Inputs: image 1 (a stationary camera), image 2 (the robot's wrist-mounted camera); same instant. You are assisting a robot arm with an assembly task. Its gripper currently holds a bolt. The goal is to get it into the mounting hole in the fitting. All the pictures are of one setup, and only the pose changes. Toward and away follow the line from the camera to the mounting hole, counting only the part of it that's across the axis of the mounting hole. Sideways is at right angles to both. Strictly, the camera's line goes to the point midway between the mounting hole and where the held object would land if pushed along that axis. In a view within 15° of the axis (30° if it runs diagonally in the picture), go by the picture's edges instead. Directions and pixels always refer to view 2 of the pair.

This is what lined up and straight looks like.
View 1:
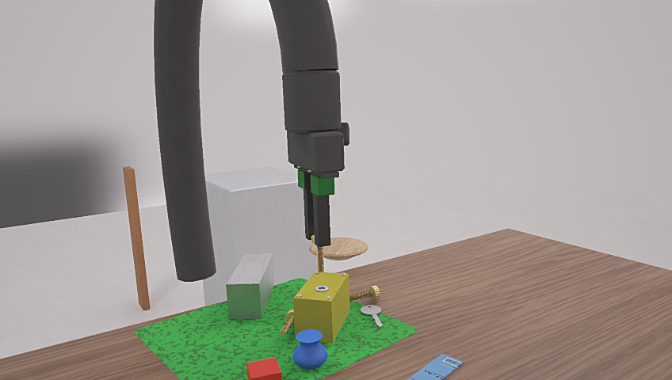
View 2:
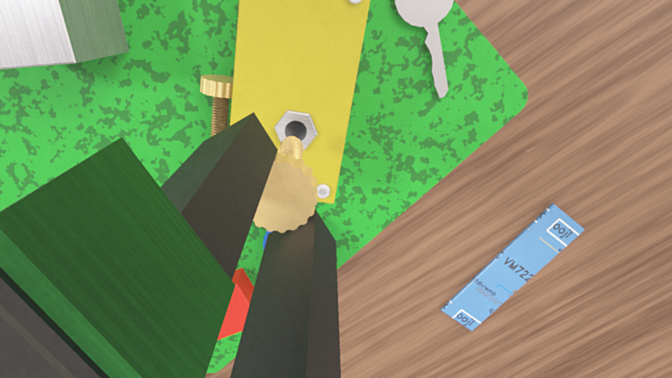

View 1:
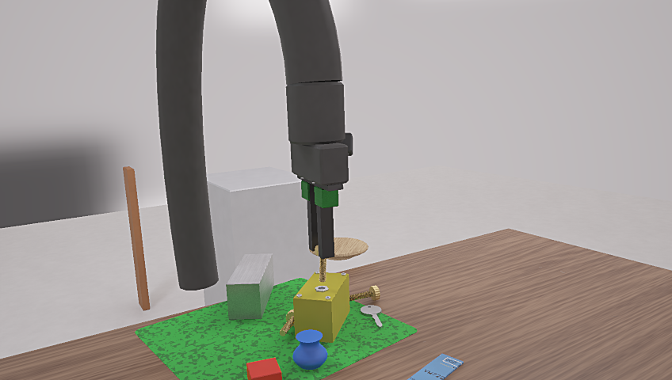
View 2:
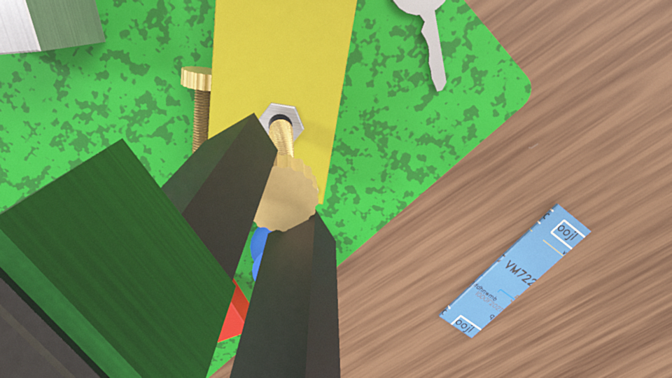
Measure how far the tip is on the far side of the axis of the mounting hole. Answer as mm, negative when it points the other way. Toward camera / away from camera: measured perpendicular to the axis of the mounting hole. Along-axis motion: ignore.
-1

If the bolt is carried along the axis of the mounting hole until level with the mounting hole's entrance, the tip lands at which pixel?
(283, 123)

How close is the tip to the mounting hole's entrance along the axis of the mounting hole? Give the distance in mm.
9 mm

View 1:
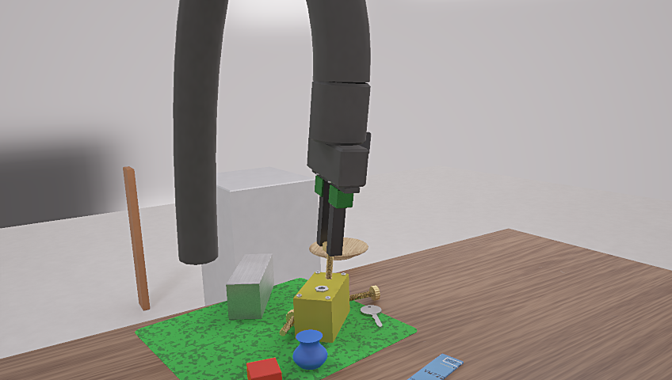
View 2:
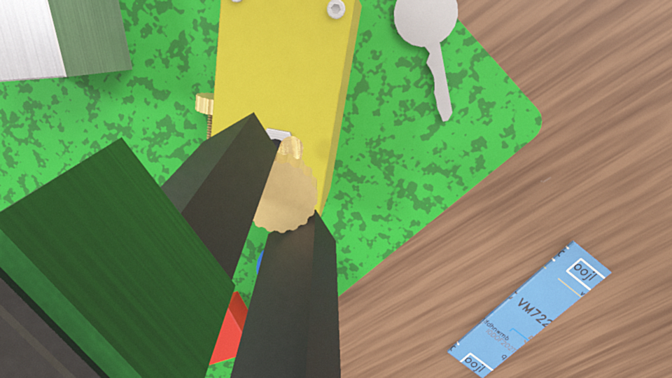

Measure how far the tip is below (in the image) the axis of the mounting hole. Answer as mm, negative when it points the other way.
-4

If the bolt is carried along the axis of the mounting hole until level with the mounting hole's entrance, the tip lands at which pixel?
(297, 140)

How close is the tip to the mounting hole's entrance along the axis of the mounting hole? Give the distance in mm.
11 mm

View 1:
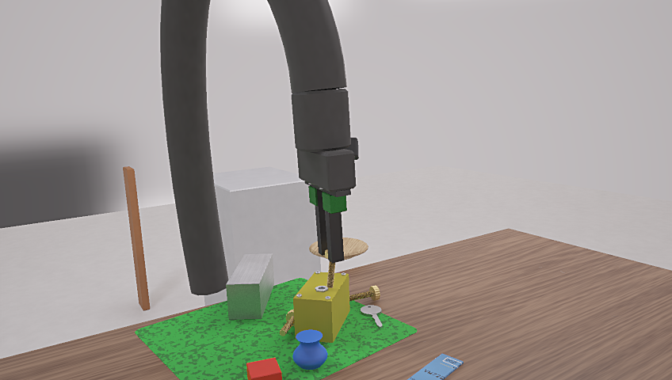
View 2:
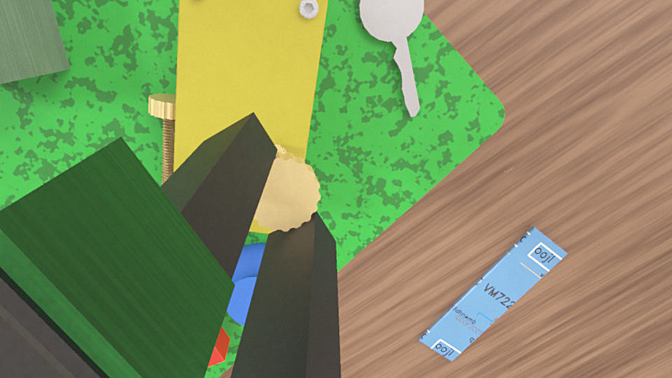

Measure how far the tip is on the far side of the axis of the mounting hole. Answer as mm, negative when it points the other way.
-5

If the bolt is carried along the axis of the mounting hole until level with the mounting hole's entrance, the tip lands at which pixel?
(275, 154)

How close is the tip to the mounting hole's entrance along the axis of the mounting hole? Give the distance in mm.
1 mm

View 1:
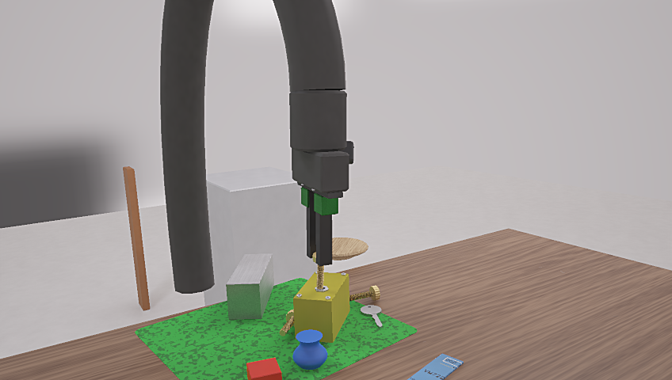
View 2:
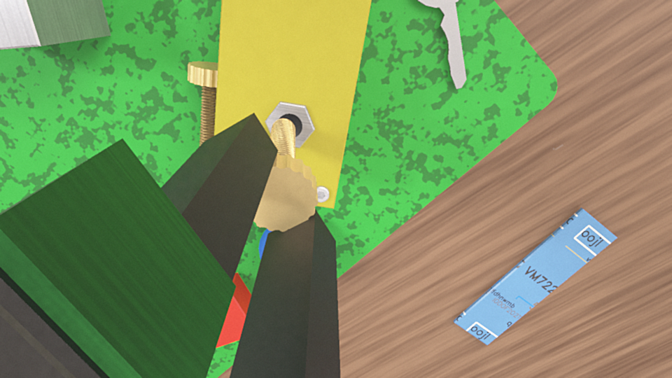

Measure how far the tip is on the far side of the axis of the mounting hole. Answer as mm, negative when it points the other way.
2

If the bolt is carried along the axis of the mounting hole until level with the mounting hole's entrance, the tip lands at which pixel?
(283, 128)

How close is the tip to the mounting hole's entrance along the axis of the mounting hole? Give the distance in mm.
1 mm
